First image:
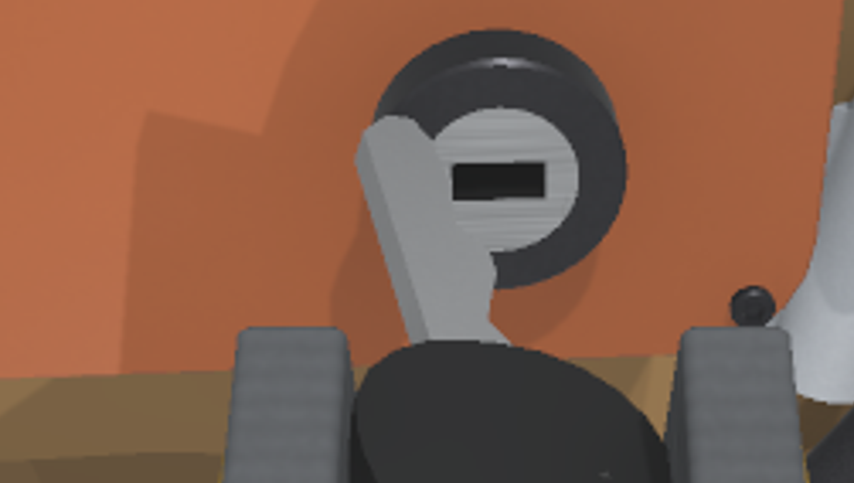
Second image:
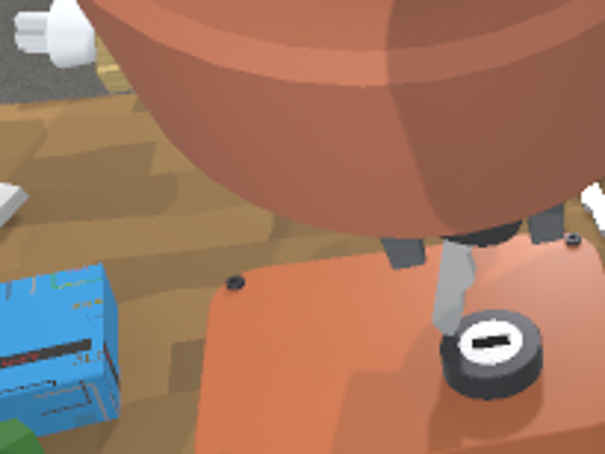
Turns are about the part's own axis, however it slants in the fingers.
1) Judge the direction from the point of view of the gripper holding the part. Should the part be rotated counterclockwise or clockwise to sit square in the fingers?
Counterclockwise
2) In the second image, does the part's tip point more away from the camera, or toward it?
Away
